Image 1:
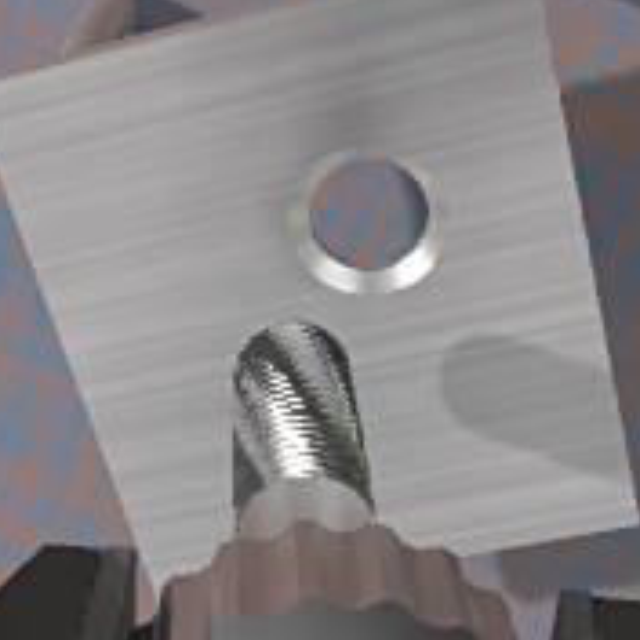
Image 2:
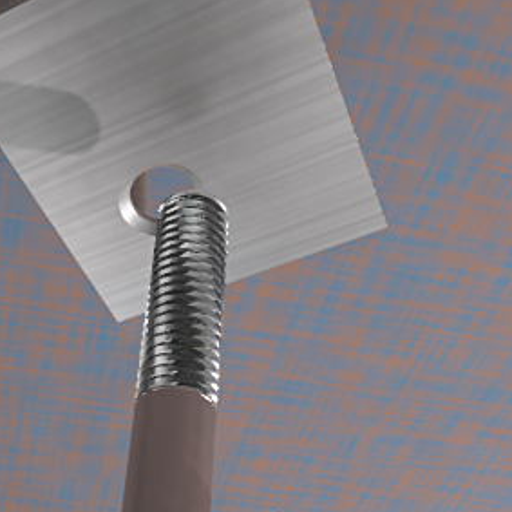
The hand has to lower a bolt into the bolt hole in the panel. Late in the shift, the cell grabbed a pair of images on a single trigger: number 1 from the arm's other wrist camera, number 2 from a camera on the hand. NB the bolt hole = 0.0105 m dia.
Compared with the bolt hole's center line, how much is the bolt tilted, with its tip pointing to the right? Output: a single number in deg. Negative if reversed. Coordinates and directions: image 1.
-6
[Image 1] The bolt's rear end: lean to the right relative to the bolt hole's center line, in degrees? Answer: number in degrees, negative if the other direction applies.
6
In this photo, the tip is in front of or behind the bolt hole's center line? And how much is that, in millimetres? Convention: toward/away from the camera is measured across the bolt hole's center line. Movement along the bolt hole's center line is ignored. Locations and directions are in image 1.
8 mm behind
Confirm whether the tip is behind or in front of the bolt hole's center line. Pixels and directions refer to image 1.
behind
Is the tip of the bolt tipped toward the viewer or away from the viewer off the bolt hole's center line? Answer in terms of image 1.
away
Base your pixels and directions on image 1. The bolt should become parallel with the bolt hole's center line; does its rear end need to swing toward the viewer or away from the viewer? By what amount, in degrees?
8 deg away
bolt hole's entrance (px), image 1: [368, 221]
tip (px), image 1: [291, 374]
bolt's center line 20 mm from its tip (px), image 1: [300, 470]
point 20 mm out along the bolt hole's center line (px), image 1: [356, 324]
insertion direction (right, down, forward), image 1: [0.11, -0.59, 0.80]
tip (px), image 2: [193, 215]
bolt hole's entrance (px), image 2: [162, 200]
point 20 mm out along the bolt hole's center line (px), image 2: [163, 284]
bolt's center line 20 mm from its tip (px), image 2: [183, 328]
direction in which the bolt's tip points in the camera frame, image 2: [0.09, -0.82, 0.57]
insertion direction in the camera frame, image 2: [0.00, -0.73, 0.69]
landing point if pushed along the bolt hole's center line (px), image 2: [191, 155]
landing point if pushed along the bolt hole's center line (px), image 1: [304, 296]
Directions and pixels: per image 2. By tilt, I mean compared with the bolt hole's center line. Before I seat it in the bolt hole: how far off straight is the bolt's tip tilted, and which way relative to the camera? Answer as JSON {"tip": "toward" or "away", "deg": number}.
{"tip": "toward", "deg": 8}
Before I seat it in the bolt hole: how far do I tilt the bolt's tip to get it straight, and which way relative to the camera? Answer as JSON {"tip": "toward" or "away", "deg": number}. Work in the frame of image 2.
{"tip": "away", "deg": 8}
